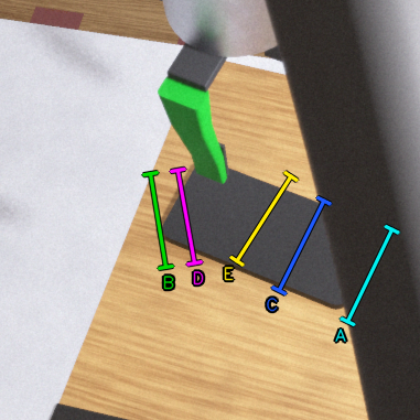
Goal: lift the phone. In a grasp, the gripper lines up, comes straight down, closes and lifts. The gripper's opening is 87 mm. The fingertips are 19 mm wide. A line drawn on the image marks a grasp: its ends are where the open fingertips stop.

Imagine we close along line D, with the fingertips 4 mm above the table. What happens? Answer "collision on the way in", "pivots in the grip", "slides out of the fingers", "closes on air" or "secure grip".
slides out of the fingers
